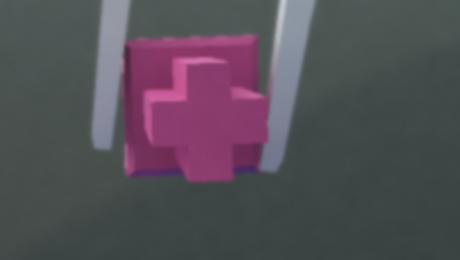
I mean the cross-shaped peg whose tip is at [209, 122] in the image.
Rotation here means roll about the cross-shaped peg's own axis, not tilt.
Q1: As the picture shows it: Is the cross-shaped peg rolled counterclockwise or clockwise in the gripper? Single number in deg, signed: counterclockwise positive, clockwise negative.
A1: +10

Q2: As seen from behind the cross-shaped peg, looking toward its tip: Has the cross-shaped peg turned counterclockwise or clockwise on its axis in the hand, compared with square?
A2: Clockwise

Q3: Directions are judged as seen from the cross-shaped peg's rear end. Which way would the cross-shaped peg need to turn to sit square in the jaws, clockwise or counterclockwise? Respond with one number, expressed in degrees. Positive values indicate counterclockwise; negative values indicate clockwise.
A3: +10

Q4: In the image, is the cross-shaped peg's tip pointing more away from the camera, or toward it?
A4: Toward
